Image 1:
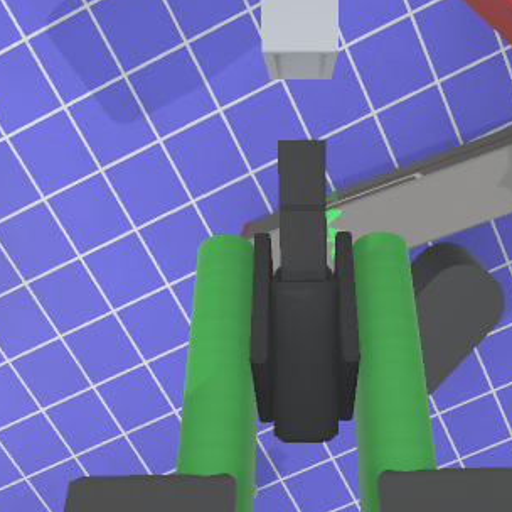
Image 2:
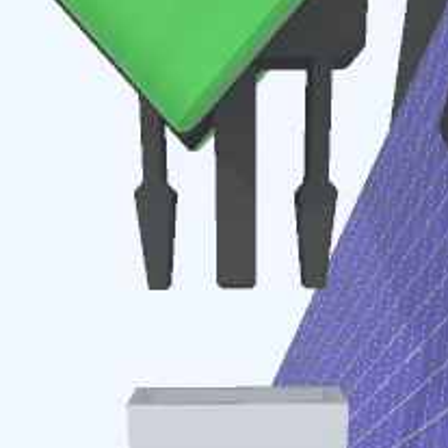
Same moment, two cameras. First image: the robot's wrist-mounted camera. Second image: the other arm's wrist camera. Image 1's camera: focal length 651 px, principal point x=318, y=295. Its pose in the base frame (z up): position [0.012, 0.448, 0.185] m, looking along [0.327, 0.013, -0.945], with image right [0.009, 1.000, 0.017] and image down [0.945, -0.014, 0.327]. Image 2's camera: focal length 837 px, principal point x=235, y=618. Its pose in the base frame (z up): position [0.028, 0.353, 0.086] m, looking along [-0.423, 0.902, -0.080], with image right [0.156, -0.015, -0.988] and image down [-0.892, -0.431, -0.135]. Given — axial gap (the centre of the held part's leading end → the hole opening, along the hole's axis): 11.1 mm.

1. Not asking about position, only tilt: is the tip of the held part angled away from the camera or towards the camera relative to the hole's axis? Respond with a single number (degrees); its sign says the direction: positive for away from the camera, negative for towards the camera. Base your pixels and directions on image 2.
0.0

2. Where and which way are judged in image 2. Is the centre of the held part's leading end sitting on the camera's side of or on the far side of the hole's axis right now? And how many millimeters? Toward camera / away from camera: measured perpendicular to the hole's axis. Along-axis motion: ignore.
0 mm
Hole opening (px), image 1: x=300, y=67
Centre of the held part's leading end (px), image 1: x=301, y=143
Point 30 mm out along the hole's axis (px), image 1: x=303, y=267
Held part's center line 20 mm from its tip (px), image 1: x=303, y=274
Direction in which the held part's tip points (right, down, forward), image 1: [-0.01, -0.99, -0.17]
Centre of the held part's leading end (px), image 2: x=236, y=286
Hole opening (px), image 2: x=237, y=395
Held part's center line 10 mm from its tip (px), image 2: x=235, y=178
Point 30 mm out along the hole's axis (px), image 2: x=234, y=72
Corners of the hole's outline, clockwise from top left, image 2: x=147, y=390, x=326, y=388, x=333, y=400, x=141, y=402
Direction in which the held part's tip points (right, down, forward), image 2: [0.01, 0.90, 0.43]
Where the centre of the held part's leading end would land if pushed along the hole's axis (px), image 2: x=237, y=395
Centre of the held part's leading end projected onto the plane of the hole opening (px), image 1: x=300, y=67
